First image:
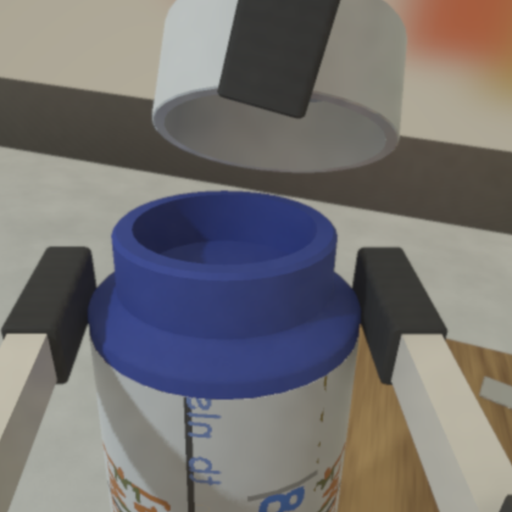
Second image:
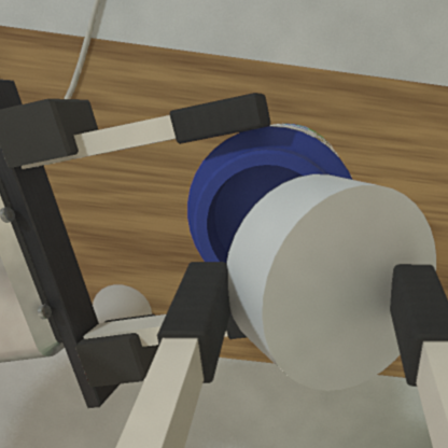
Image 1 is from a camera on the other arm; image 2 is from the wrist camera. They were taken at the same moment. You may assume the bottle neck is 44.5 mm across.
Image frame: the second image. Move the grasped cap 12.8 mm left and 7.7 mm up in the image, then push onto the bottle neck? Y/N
No. Swing the grasped cap's back end 31.9° left, pivoting on its leading end. Then make that move, and slide it straight on.
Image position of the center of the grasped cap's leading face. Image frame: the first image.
(272, 138)
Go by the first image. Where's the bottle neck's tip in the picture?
(224, 224)
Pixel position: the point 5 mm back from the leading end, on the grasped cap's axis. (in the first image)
(275, 115)
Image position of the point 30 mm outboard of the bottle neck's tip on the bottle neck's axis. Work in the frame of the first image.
(224, 65)
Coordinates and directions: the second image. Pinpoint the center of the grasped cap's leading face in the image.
(312, 268)
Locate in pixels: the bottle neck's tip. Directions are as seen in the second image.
(269, 228)
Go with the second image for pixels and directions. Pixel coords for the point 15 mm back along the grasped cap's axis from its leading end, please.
(345, 285)
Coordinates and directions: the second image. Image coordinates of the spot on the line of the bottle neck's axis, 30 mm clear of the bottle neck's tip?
(257, 257)
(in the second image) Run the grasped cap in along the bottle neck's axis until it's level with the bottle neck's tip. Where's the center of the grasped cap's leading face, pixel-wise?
(312, 253)
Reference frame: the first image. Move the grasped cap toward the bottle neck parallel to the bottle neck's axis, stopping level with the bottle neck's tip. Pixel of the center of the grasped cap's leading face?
(270, 205)
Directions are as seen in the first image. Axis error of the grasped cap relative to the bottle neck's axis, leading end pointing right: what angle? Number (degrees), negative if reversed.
-5.1
